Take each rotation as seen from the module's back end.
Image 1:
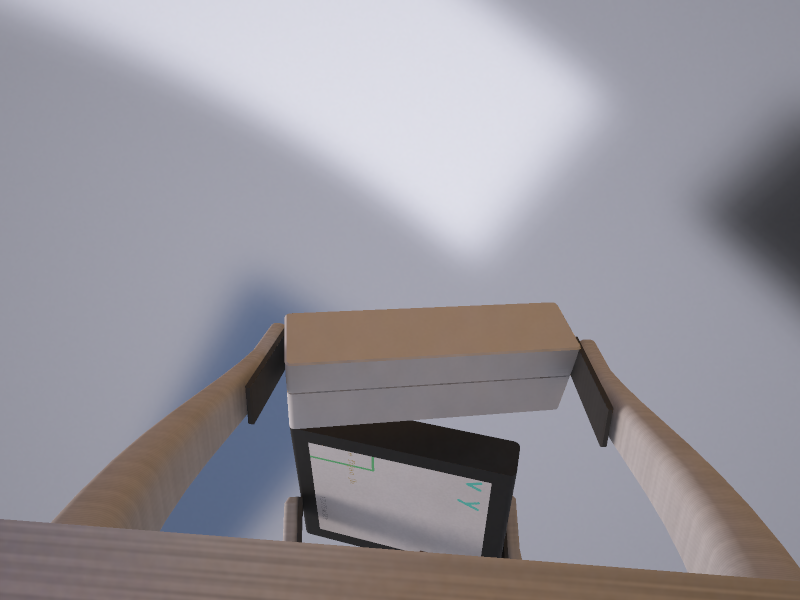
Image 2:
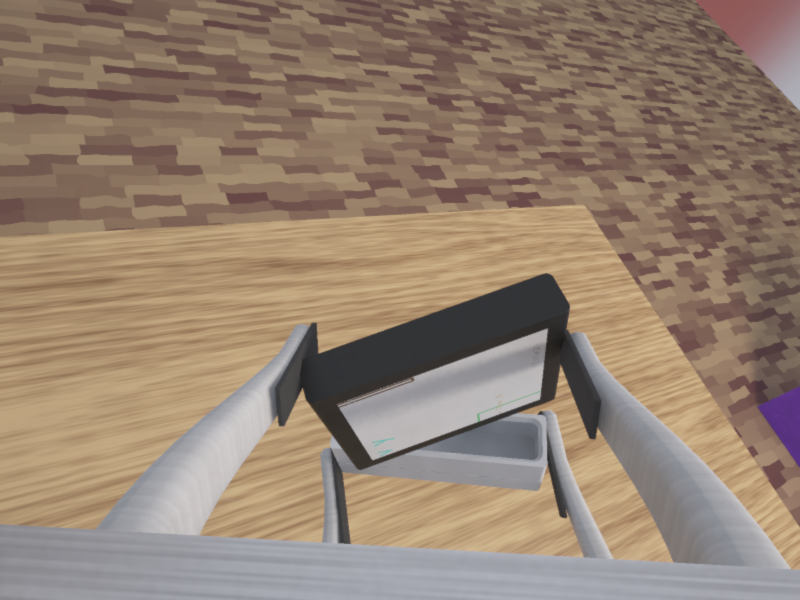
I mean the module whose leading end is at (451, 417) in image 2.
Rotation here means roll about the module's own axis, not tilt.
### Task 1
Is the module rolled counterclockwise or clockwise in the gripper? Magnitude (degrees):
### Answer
21° counterclockwise
